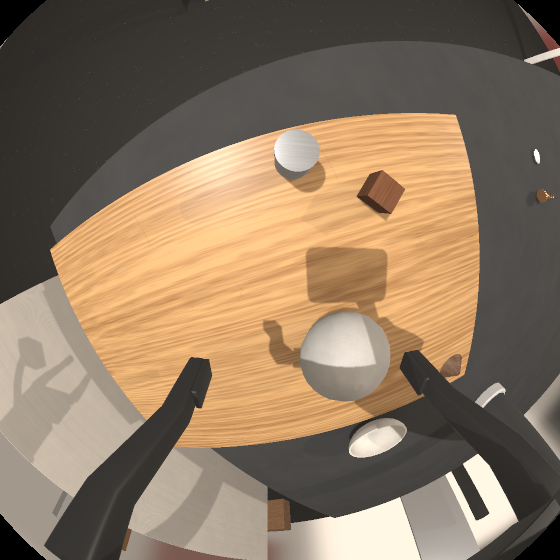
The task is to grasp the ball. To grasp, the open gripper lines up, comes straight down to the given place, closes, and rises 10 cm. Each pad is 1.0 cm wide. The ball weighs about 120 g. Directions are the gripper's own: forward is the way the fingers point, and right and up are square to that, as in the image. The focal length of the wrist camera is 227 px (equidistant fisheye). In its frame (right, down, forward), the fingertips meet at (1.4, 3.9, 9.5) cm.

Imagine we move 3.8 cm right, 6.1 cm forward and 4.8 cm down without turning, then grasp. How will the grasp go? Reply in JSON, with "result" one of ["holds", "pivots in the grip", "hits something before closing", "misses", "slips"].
{"result": "holds"}

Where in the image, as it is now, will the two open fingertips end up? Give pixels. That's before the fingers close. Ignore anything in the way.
(286, 365) and (392, 357)
